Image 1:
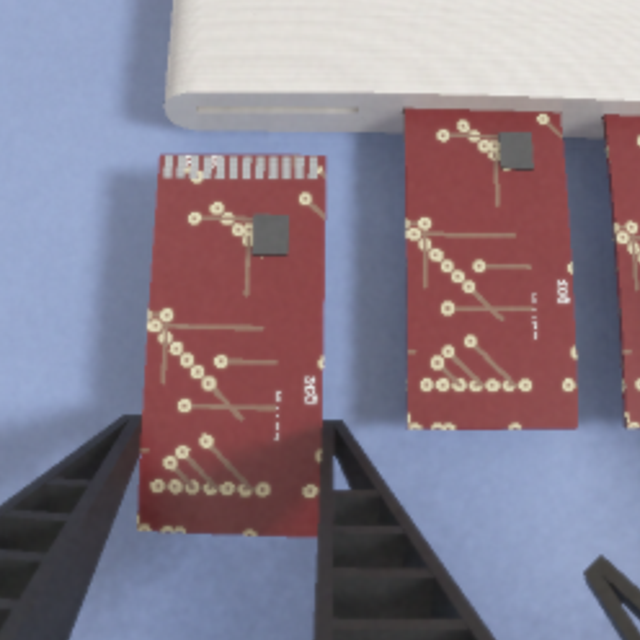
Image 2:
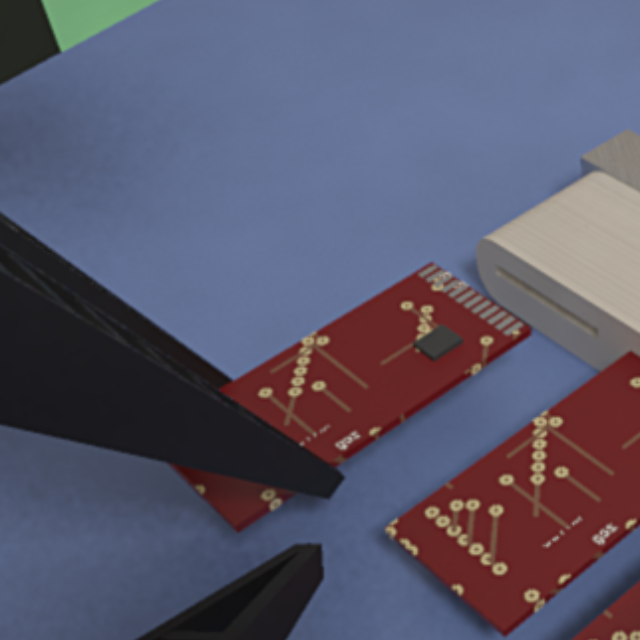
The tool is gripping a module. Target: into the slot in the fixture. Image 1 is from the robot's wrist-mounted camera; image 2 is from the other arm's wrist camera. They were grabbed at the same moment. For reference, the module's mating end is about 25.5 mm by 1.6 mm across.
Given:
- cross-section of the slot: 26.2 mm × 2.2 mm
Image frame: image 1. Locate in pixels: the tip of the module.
[242, 155]
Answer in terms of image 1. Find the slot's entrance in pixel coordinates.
[277, 109]
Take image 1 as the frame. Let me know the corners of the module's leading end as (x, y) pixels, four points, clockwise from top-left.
[159, 153], [326, 154], [326, 158], [161, 157]
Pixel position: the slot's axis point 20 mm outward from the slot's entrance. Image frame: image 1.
[273, 228]
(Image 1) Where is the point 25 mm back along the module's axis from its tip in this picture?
[235, 316]
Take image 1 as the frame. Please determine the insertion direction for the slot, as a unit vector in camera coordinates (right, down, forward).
[0.03, -0.96, 0.28]
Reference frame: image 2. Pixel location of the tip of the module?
[481, 296]
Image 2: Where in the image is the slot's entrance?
[545, 300]
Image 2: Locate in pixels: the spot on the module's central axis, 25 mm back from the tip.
[361, 372]
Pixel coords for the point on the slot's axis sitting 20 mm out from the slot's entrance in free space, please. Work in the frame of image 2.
[456, 358]
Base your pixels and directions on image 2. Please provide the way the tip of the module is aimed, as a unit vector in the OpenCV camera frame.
[0.70, -0.50, 0.51]
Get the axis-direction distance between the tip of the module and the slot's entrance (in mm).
9.9
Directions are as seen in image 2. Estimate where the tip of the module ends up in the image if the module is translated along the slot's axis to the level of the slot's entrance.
[524, 269]
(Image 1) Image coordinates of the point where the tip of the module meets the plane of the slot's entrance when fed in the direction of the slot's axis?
[245, 97]
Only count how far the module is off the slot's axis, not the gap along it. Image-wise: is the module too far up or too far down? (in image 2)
Too far up
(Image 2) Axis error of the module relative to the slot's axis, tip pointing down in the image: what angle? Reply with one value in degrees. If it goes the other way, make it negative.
0
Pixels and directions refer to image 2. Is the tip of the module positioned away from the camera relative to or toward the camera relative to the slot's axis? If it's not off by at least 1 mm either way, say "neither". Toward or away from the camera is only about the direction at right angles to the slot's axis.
neither
